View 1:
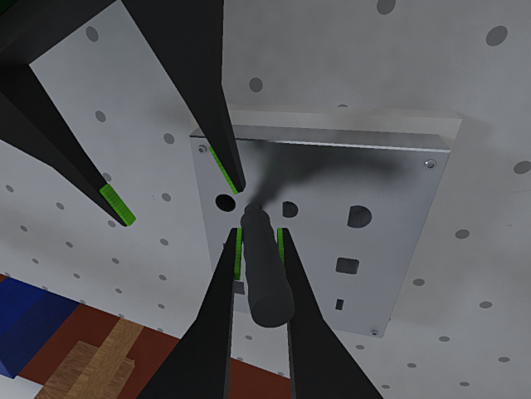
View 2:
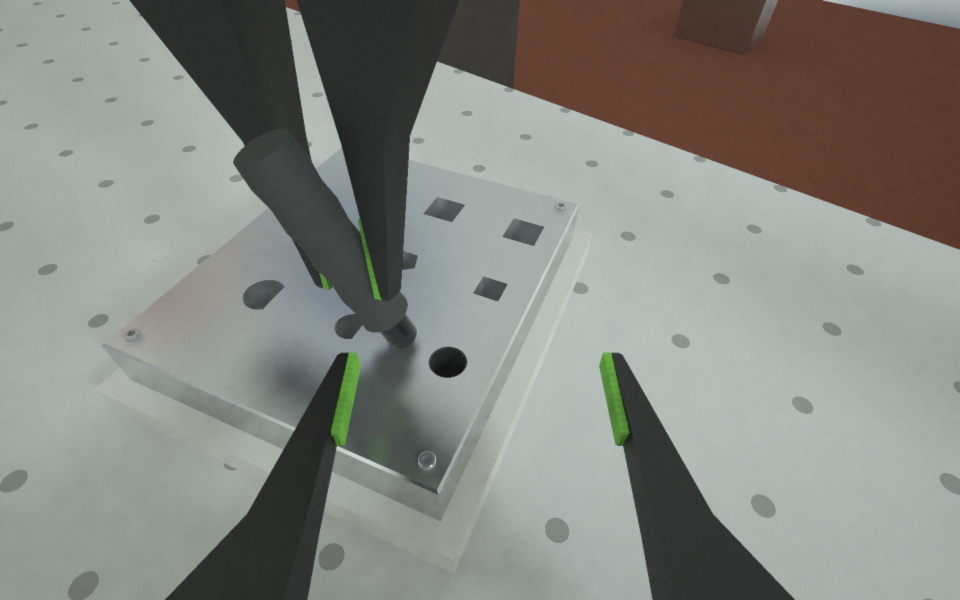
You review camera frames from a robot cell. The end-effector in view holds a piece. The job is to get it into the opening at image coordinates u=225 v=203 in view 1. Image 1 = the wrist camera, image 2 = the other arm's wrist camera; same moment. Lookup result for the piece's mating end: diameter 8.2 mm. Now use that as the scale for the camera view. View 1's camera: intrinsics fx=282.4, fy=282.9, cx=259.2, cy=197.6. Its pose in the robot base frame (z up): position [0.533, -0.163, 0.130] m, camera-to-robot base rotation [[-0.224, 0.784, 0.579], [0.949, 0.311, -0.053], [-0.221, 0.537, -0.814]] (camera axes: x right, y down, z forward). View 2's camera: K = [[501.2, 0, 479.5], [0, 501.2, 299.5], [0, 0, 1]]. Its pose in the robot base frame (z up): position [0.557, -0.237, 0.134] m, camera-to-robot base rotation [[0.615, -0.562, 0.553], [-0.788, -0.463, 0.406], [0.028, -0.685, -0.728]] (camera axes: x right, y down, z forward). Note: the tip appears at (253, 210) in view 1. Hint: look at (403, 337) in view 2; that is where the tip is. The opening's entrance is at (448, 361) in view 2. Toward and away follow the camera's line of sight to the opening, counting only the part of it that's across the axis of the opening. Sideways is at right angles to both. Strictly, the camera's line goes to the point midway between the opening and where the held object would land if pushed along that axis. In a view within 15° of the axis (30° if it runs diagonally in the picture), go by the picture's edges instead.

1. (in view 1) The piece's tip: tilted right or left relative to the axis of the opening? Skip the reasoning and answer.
left
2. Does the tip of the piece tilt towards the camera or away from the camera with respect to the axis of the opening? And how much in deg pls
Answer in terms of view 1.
16° away
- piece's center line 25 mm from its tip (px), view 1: (259, 240)
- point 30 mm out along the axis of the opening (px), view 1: (200, 246)
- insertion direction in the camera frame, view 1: [0.22, -0.54, 0.81]
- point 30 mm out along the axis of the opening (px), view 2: (445, 279)
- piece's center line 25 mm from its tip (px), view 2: (355, 273)
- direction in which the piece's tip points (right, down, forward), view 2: [0.34, 0.64, 0.69]
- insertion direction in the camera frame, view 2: [-0.03, 0.69, 0.73]
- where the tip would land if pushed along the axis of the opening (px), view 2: (404, 341)
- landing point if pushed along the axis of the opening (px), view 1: (254, 208)
